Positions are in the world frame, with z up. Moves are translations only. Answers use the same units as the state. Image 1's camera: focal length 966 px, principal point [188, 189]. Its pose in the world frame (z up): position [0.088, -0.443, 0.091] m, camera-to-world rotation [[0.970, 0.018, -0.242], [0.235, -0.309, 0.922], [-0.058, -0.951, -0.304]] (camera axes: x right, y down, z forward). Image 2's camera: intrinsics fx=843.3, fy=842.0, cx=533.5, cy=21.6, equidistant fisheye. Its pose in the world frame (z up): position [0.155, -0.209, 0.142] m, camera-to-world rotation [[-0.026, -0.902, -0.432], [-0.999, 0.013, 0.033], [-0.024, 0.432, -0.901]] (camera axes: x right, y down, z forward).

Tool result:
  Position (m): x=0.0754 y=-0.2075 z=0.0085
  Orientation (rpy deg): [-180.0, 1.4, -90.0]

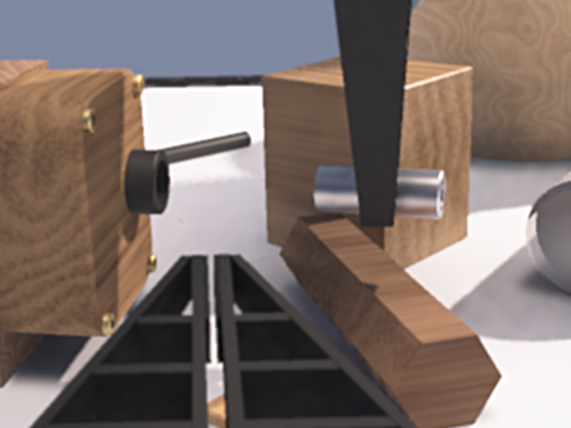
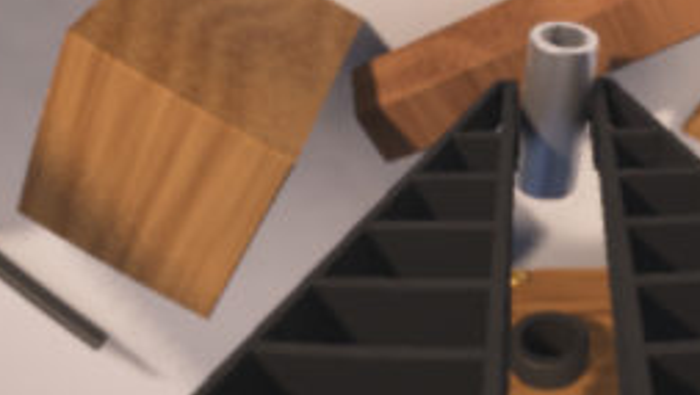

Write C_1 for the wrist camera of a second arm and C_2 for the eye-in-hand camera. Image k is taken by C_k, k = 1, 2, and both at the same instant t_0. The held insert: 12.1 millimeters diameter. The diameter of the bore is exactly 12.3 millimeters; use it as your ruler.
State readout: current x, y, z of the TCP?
x=0.0754 y=-0.2075 z=0.0085
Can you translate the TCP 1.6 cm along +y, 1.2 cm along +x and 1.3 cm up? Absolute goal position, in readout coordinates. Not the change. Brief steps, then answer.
Now at x=0.0754 y=-0.2075 z=0.0085
Move by x=0.0120 y=0.0160 z=0.0130
x: 0.0754 + 0.0120 = 0.0874
y: -0.2075 + 0.0160 = -0.1915
z: 0.0085 + 0.0130 = 0.0215
Answer: x=0.0874 y=-0.1915 z=0.0215
